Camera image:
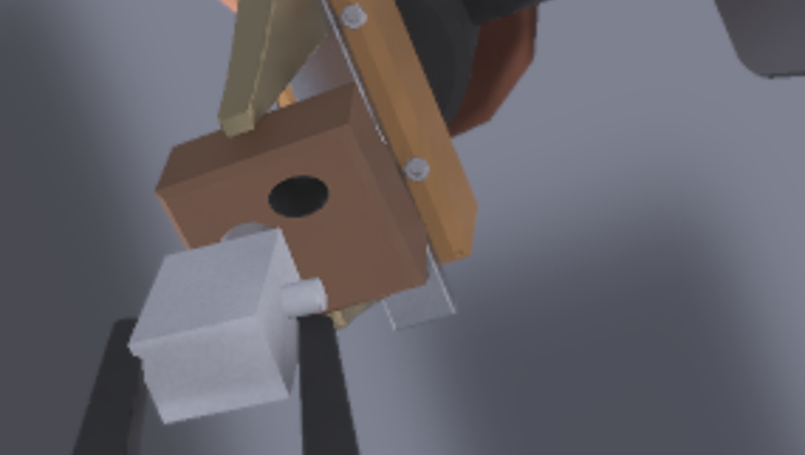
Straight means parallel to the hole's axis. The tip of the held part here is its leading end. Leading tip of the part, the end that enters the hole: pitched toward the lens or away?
Away

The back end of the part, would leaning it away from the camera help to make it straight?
Yes

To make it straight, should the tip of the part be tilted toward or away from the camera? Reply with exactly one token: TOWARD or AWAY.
TOWARD

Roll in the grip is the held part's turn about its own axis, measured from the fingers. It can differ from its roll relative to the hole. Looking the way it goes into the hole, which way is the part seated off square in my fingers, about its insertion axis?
Counterclockwise

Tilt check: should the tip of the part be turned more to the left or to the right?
left

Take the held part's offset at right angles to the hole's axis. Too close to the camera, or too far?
Too close.

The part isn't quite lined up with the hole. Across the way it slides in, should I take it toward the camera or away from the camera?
away

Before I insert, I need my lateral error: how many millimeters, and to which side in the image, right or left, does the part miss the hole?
5.5 mm, left

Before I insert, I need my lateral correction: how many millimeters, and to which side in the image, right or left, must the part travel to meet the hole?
5.5 mm, right
